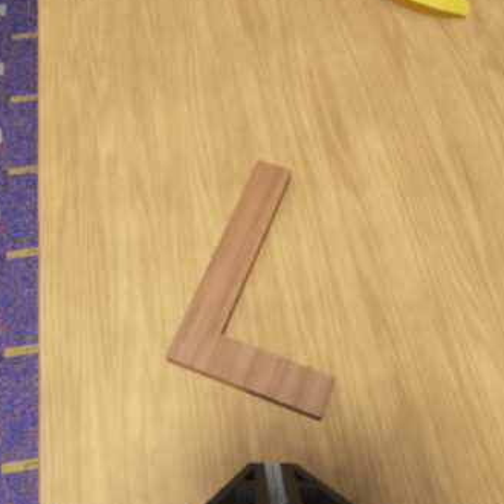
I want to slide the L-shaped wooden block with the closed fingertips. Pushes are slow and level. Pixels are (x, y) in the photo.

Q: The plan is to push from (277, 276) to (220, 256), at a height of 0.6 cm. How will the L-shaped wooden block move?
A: It slides, and turns counterclockwise by about 10° (seen from above).
